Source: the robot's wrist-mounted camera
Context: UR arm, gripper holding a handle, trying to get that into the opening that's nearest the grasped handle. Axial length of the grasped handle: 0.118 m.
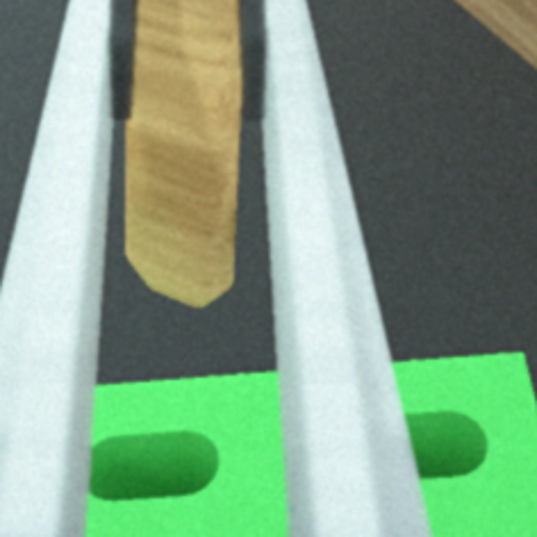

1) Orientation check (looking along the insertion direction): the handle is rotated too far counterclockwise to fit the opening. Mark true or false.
False
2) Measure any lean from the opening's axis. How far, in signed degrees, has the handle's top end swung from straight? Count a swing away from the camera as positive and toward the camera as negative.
+3°
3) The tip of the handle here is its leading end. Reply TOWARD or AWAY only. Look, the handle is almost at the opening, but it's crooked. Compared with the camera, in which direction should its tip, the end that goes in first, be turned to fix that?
AWAY
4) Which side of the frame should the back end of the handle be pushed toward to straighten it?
Left
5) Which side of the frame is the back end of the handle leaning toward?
Right
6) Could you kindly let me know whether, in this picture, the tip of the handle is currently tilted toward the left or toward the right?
The tip is tilted toward the left.
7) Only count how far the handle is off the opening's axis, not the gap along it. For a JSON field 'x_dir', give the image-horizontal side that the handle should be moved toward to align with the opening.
left
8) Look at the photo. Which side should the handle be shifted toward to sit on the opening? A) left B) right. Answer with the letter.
A
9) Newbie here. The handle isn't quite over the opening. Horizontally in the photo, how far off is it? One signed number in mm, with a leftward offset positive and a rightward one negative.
-8.5 mm
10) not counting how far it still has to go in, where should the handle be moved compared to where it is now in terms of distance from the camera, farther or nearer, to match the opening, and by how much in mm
nearer, 1.5 mm
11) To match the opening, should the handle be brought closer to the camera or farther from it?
Closer
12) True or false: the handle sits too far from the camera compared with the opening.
True
